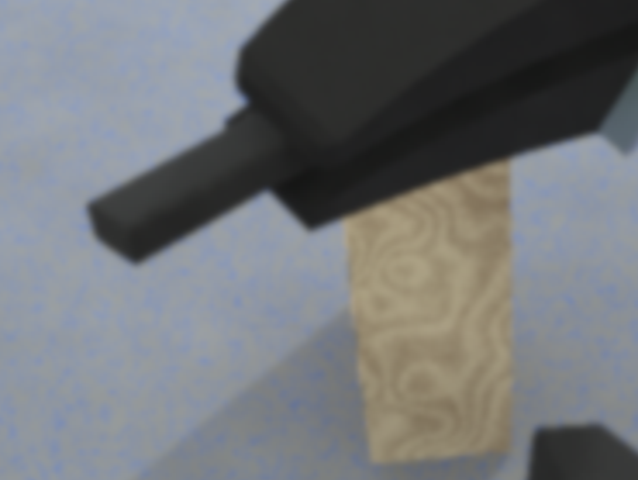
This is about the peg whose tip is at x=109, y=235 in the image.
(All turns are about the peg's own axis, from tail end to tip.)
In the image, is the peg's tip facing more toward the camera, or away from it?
Toward
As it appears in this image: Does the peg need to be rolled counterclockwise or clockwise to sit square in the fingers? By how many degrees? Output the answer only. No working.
29 deg clockwise
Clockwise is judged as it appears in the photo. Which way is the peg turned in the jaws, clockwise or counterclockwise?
Counterclockwise
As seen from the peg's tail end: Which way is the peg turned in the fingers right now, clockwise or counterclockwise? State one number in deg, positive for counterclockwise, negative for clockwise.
-29
